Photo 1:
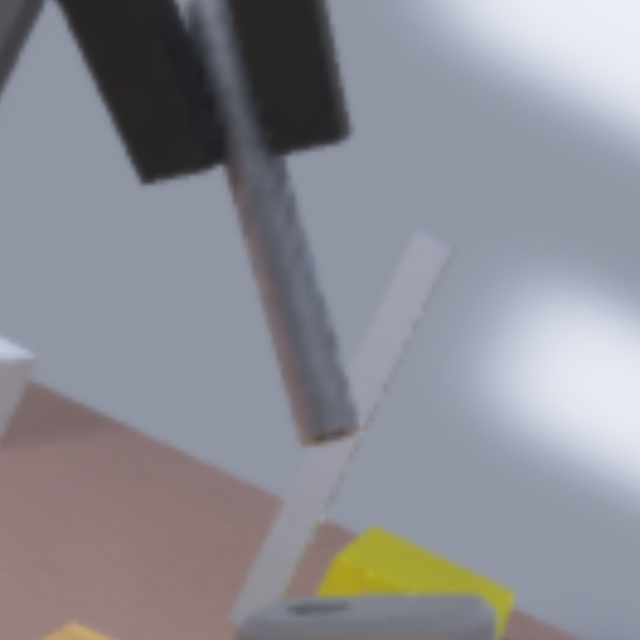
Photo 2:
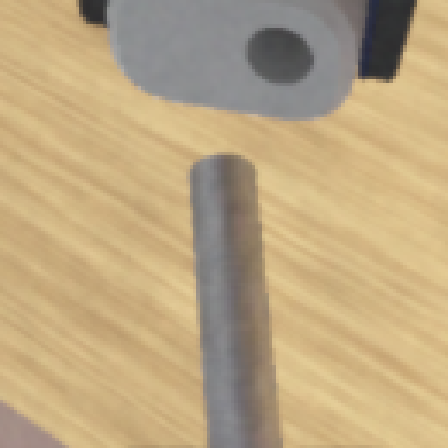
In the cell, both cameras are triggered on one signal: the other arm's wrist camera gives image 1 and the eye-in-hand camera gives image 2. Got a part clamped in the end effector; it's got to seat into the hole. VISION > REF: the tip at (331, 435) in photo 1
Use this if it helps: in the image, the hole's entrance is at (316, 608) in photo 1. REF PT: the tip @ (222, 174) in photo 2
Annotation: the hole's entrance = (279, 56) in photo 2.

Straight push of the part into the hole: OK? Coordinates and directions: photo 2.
No. Tilt the part's back end 19° to the left and 7° nearer to the camera, pivoting on its tip. Shift the part 1.9 mm to the right and 0.8 mm nearer to the camera. Then guide it straight in.
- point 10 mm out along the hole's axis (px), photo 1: (315, 525)
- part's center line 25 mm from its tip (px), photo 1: (279, 249)
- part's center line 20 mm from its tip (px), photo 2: (235, 330)
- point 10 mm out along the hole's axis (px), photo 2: (261, 111)
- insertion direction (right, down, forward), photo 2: [0.22, -0.79, 0.57]
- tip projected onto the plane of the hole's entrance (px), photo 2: (262, 56)
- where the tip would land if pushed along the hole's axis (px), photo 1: (333, 607)
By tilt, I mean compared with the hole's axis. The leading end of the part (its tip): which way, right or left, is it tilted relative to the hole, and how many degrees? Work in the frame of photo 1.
Right, 14°
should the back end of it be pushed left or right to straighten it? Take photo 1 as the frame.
right
